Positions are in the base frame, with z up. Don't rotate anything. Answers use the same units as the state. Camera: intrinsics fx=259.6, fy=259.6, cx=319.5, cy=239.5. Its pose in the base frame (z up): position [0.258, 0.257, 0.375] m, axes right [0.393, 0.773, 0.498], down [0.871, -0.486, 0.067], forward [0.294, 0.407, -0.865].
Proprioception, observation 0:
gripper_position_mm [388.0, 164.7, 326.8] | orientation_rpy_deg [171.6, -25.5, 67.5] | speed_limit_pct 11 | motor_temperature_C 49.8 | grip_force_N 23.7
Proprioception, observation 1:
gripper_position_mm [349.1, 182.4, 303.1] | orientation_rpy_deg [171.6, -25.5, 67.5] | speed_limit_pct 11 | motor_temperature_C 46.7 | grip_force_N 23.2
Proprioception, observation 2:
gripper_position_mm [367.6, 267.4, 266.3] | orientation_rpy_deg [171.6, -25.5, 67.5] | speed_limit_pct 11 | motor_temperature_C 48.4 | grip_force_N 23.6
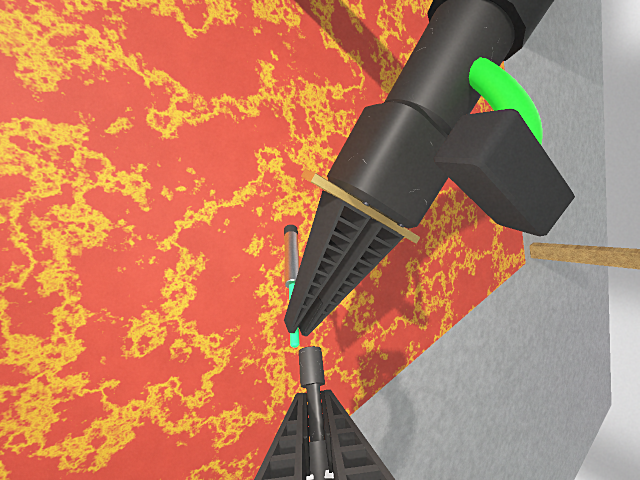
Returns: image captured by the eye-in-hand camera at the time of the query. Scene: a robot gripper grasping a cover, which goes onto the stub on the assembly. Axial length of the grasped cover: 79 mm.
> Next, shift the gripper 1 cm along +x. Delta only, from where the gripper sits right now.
[10.0, 0.0, 0.0]
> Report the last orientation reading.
[171.6, -25.5, 67.5]
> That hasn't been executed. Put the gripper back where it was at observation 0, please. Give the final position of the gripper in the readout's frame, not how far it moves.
[388.0, 164.7, 326.8]
